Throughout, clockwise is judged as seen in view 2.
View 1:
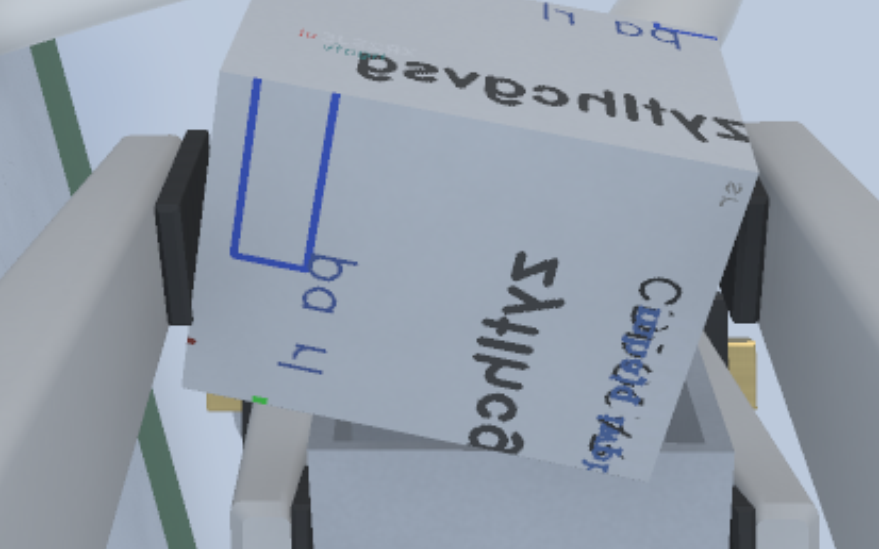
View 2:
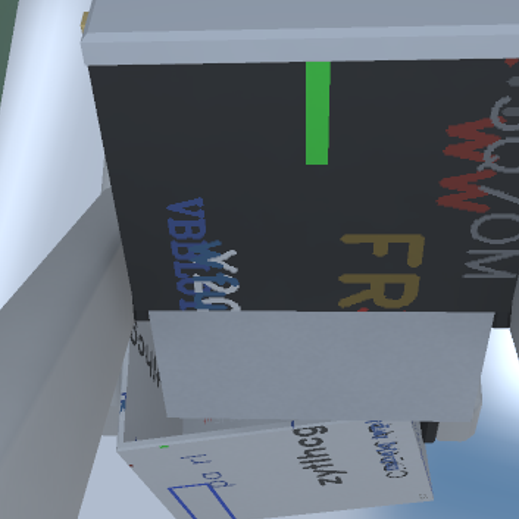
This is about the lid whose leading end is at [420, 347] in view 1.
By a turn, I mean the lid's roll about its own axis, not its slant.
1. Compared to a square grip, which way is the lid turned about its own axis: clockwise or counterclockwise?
Counterclockwise
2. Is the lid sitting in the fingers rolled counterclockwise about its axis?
Yes
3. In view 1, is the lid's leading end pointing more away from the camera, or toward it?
Away
